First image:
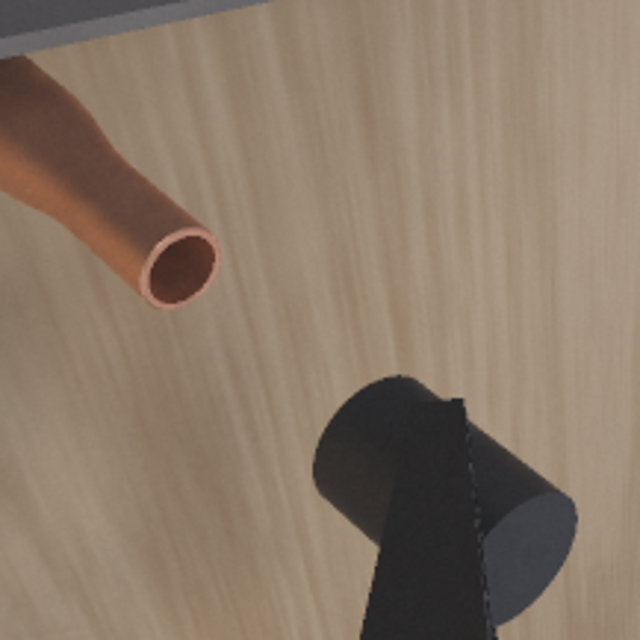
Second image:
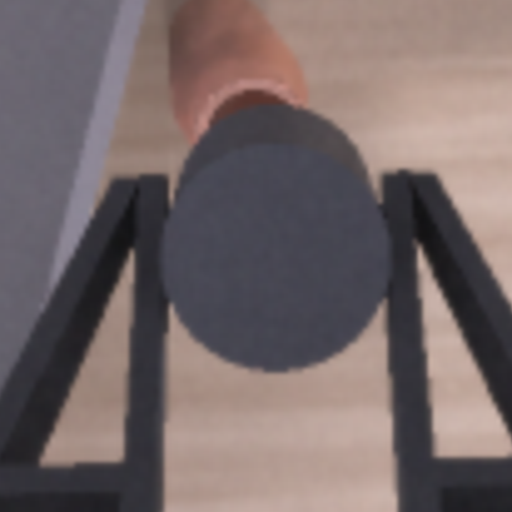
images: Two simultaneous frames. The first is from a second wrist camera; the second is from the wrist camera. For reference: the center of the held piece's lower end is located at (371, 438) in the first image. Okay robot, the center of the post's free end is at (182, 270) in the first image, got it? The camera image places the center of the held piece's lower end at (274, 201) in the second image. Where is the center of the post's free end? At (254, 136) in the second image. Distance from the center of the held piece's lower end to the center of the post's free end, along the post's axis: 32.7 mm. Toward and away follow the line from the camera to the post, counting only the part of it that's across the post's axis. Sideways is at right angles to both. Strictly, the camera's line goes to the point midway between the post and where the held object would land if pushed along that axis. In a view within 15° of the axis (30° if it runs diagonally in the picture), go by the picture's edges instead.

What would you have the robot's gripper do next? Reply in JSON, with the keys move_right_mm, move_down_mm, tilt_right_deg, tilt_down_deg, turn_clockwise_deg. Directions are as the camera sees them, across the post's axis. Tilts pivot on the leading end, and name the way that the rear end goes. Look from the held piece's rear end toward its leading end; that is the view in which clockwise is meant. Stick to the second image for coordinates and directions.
{"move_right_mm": 0.1, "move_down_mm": -0.3, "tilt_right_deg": 3, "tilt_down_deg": 0, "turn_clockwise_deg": 0}
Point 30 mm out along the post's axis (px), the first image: (356, 422)
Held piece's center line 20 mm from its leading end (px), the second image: (275, 256)
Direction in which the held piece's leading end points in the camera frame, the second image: [0.00, -0.05, 1.00]
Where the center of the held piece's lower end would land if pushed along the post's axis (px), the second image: (252, 139)
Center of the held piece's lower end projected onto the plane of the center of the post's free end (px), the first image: (179, 270)
